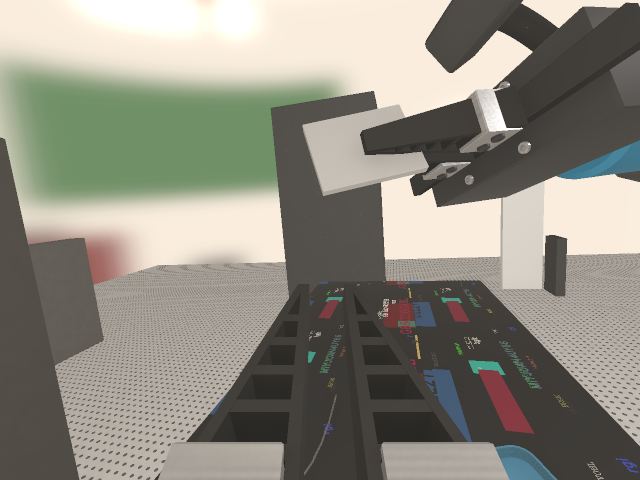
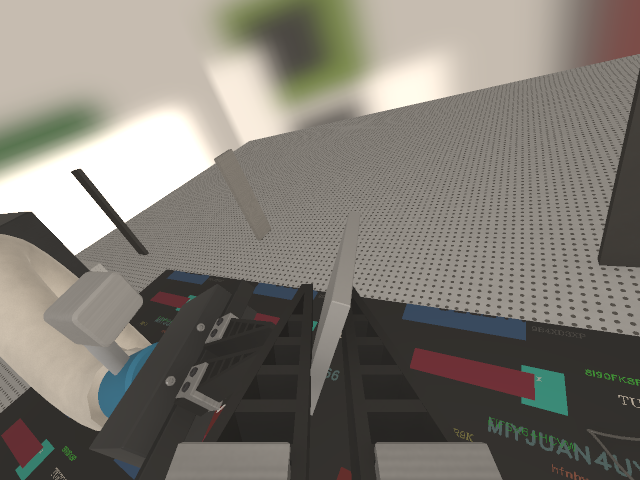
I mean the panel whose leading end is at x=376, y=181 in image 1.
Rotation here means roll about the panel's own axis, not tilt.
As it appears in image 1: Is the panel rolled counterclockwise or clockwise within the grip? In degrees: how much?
10° counterclockwise
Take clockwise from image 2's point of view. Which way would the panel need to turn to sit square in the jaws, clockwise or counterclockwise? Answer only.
counterclockwise
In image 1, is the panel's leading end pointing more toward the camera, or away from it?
toward
